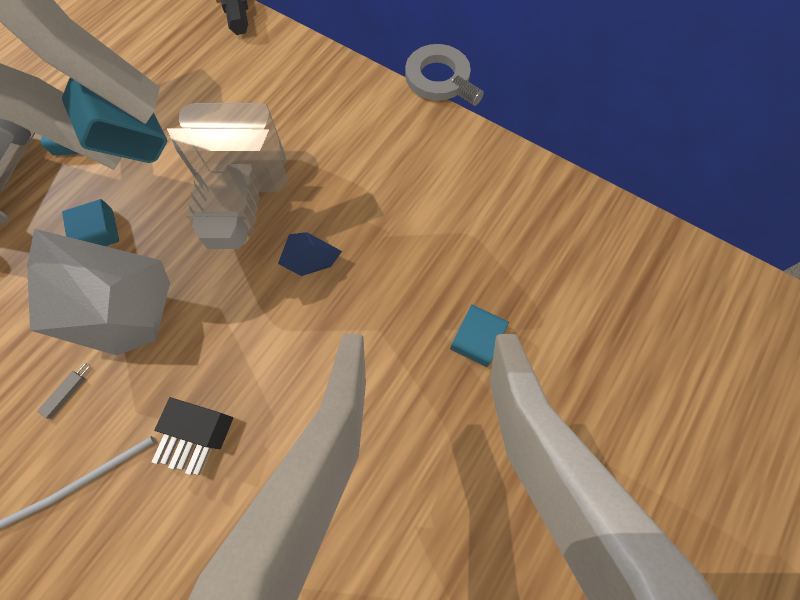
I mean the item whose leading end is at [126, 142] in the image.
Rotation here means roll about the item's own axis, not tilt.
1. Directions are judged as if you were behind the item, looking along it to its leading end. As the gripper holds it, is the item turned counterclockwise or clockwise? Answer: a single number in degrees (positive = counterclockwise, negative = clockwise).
-6.8
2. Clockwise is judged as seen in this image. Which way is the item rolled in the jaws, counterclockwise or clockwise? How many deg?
6.8 deg counterclockwise
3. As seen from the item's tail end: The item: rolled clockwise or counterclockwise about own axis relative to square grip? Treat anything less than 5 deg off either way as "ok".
Clockwise
